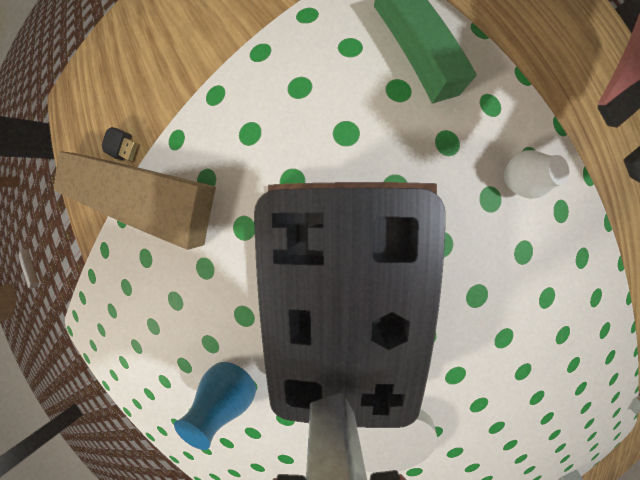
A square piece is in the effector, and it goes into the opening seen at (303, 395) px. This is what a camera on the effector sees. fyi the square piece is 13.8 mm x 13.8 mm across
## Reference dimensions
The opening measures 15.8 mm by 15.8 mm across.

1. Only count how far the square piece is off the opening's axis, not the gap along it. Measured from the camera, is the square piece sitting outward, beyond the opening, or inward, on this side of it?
Inward
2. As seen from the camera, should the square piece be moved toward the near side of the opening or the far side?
far
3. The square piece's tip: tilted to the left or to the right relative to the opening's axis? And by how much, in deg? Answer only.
left, 8°
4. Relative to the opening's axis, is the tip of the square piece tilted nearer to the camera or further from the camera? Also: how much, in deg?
further, 9°
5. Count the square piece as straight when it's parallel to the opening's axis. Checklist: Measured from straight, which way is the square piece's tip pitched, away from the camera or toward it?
The tip is pitched 9° away from the camera.
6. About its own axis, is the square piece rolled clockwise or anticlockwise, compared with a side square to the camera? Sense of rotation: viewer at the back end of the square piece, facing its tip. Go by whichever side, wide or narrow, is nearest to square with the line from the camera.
anticlockwise
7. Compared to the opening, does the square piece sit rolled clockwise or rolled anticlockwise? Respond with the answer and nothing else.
anticlockwise
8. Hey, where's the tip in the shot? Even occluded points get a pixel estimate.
(332, 410)
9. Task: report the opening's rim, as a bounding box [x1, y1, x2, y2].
[283, 378, 322, 410]
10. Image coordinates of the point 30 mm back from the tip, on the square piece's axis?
(336, 466)
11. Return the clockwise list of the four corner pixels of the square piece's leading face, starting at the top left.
(308, 403), (342, 391), (356, 416), (323, 428)
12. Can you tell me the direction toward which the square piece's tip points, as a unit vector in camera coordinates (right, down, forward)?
[0.00, 0.00, 1.00]
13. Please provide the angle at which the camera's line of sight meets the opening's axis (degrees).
42°
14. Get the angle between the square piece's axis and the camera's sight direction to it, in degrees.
36°
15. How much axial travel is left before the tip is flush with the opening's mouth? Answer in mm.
8 mm
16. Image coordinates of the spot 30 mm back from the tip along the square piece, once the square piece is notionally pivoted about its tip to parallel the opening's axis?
(319, 472)
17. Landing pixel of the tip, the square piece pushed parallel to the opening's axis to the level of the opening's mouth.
(335, 397)
